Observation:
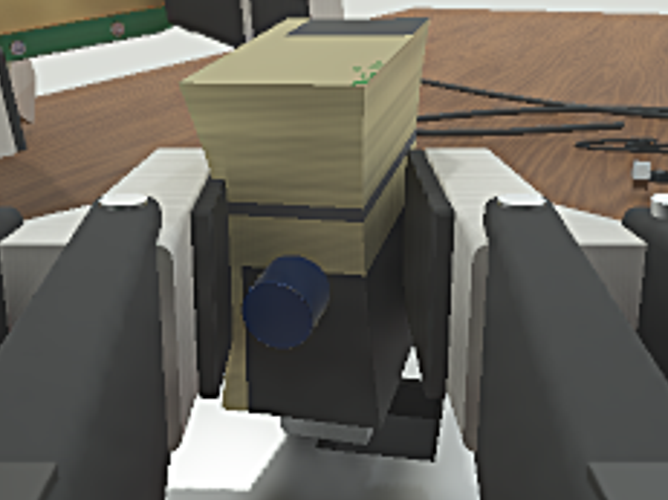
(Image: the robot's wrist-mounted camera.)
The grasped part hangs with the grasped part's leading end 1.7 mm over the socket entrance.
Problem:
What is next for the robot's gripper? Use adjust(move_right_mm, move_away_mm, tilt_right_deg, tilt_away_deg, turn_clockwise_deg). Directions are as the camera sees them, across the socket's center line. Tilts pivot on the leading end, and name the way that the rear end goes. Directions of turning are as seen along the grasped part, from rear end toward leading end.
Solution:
adjust(6.7, 0.0, 3, 5, -5)

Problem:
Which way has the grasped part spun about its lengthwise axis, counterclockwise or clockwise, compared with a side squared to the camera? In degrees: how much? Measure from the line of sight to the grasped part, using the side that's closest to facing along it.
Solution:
Clockwise, 18 degrees

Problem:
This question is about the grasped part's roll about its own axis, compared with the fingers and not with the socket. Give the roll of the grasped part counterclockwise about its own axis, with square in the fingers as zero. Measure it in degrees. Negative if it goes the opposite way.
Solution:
-17

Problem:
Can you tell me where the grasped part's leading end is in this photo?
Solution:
[342, 402]

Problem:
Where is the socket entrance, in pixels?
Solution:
[385, 412]

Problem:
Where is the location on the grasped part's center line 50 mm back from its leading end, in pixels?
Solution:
[321, 87]

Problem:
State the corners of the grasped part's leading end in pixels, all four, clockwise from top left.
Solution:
[322, 365], [395, 373], [366, 444], [285, 433]

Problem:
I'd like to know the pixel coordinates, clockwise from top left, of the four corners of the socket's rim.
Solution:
[349, 374], [442, 383], [429, 458], [322, 445]

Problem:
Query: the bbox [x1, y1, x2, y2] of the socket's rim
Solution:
[322, 374, 442, 458]

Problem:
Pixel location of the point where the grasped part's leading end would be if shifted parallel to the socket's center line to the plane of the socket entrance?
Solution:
[342, 411]

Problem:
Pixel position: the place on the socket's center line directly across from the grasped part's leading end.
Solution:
[386, 403]

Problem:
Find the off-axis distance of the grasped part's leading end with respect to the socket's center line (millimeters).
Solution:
6.7 mm
